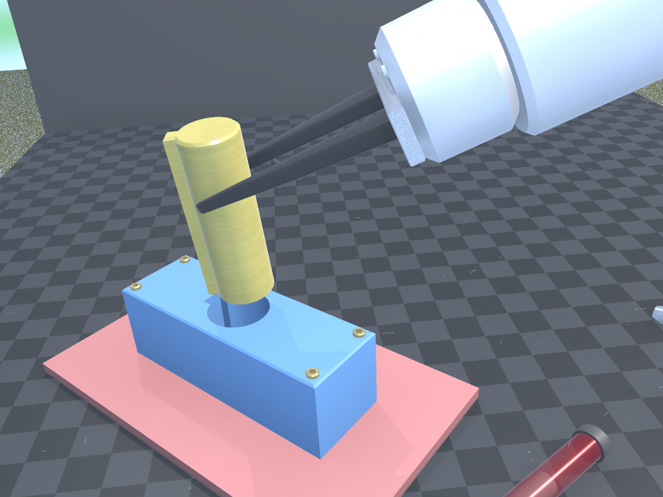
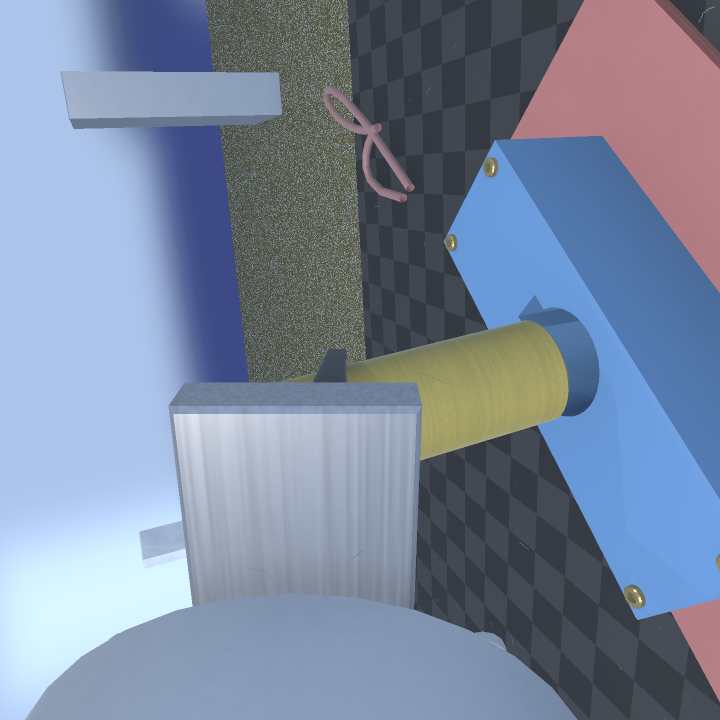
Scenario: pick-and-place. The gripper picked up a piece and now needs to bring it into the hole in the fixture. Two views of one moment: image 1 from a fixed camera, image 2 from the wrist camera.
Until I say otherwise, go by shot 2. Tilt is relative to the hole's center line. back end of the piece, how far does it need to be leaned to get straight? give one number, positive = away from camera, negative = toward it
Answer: -6°
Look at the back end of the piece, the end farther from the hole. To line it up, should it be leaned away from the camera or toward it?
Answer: Toward it
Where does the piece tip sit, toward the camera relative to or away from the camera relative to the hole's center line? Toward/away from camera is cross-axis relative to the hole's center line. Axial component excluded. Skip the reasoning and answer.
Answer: toward
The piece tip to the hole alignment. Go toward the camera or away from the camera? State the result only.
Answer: away
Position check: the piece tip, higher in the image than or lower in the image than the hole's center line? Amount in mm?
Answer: lower, 0.9 mm
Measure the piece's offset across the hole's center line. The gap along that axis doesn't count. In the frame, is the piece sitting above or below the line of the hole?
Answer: Below
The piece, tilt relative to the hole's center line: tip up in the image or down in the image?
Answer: up
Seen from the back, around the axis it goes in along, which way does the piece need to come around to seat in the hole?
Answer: Clockwise
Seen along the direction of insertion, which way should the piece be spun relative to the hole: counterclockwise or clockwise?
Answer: It should be spun clockwise.
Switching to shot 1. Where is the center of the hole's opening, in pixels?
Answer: (238, 308)
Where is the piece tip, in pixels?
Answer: (246, 287)
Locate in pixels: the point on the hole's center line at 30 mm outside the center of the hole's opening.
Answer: (230, 256)
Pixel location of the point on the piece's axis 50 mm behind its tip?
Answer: (224, 200)
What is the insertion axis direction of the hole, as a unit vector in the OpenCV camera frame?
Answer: [0.05, 0.87, 0.49]
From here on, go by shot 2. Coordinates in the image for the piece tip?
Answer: (539, 369)
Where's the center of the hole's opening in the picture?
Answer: (558, 362)
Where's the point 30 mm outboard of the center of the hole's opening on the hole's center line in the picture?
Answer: (466, 381)
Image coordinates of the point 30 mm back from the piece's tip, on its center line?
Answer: (437, 397)
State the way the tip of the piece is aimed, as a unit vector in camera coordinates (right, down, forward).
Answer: [0.94, -0.23, 0.26]
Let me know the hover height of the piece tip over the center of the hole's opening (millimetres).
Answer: 10.9 mm
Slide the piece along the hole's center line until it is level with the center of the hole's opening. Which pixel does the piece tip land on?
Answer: (571, 362)
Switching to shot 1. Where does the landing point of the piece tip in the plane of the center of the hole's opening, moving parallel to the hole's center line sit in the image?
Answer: (249, 306)
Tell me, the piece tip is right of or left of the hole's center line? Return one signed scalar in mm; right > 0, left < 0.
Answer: 5.5
